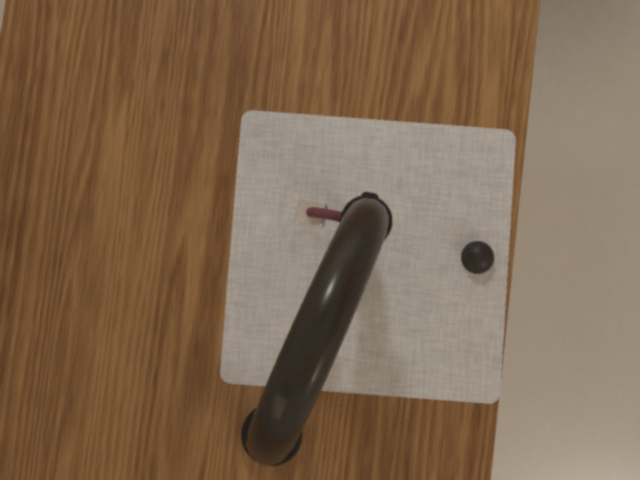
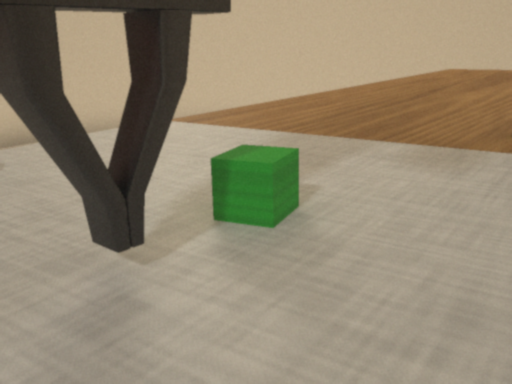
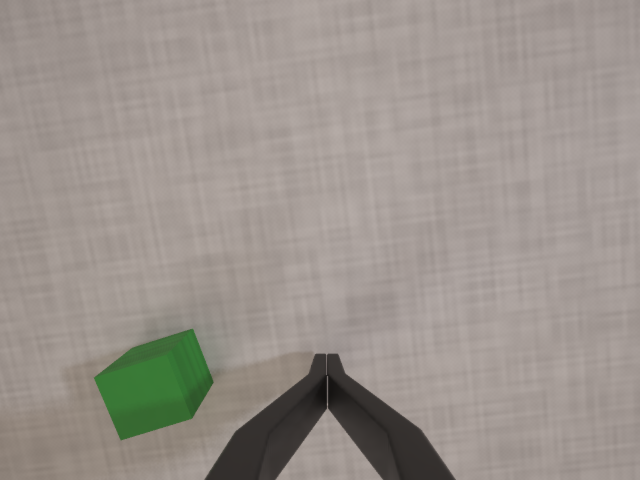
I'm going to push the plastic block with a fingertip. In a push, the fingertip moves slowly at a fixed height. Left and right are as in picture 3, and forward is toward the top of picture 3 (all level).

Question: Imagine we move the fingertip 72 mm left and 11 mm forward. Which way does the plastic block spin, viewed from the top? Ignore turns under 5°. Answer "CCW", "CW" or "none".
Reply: CCW
